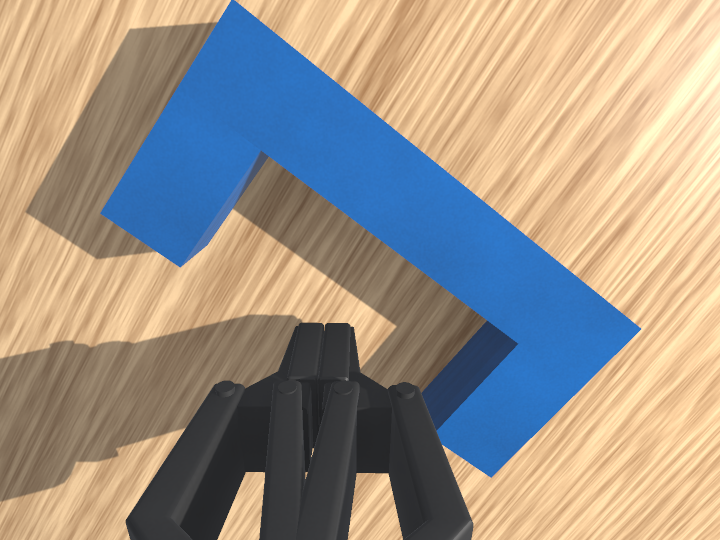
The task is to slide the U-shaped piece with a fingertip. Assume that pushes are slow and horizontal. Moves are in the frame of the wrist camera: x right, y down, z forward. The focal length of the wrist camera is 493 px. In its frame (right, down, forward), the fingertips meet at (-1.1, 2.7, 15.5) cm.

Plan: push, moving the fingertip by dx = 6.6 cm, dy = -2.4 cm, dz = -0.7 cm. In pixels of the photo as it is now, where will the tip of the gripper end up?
(545, 281)

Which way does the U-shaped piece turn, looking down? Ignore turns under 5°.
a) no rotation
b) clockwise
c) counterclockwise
c

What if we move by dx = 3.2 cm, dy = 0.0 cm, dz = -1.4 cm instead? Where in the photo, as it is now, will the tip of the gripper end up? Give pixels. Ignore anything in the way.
(433, 363)

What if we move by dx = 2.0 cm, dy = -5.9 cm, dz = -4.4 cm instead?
(401, 128)
